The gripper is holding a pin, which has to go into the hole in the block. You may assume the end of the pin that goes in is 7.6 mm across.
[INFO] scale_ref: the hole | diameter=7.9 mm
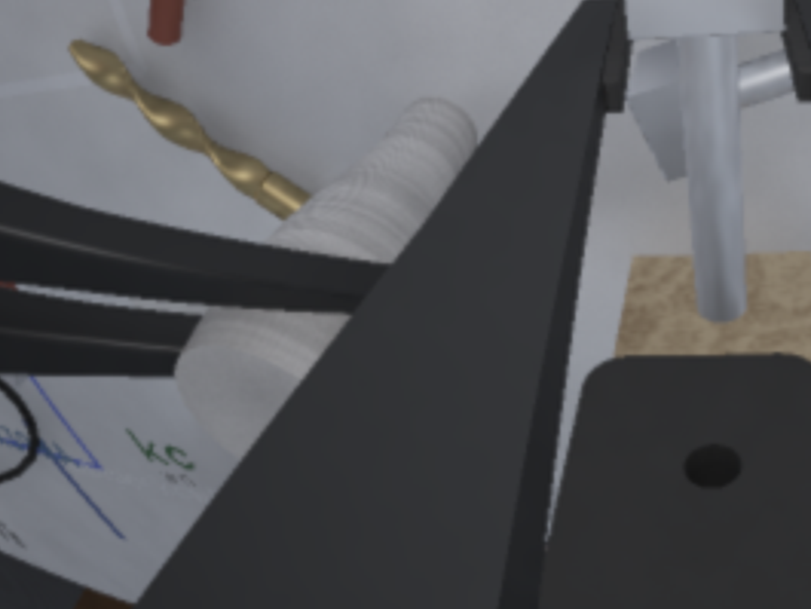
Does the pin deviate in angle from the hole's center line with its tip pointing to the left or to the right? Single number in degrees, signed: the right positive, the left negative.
-1.5
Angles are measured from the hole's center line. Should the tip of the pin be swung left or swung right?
It should be swung right.
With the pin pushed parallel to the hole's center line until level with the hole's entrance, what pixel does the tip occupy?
(724, 334)
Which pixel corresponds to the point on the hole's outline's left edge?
(683, 468)
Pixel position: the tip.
(721, 305)
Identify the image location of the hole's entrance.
(712, 466)
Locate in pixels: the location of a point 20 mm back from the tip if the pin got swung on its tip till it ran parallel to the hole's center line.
(712, 202)
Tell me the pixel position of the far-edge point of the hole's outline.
(710, 444)
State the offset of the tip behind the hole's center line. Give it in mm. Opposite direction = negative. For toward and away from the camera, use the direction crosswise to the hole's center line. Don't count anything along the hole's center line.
26.0
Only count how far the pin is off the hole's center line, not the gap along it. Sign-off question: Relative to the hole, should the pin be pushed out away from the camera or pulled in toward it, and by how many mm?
In toward the camera, 26.0 mm
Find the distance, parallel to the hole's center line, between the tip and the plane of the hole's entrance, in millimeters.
6.4 mm
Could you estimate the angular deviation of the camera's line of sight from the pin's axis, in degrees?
46.9
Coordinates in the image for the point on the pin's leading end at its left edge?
(697, 308)
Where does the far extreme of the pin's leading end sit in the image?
(719, 289)
